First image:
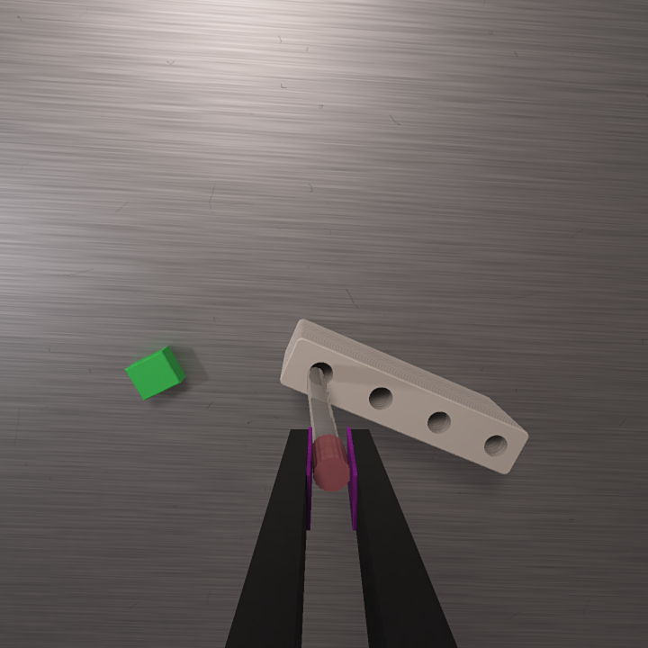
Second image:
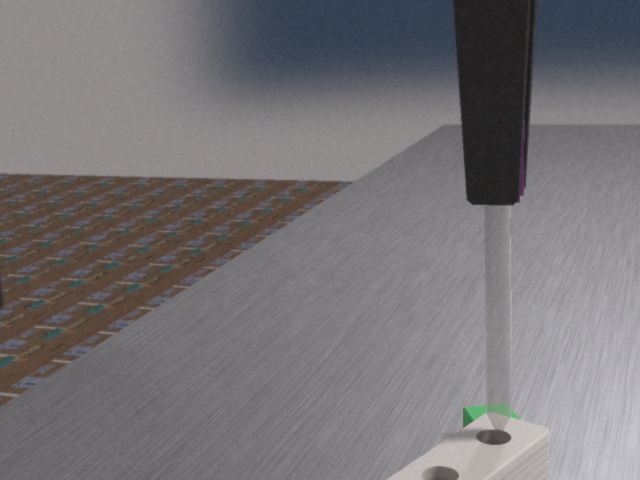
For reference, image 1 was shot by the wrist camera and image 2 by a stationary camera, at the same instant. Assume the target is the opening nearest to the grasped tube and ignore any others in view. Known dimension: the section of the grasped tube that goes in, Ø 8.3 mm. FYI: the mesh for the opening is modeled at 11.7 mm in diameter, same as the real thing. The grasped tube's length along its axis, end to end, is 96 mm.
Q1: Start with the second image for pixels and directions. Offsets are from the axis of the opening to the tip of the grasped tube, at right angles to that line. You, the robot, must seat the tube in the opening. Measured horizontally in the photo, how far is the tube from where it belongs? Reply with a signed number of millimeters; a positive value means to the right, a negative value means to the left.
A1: +1.8 mm
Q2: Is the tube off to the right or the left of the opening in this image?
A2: The right
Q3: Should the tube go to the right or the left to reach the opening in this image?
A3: The left
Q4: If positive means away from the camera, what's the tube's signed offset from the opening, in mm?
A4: +3.1 mm
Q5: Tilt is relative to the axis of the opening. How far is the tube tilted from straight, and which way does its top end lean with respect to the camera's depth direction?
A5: 2 degrees, top end toward the camera
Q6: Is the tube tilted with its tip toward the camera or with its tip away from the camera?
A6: It's tilted 2° with its tip away from the camera.
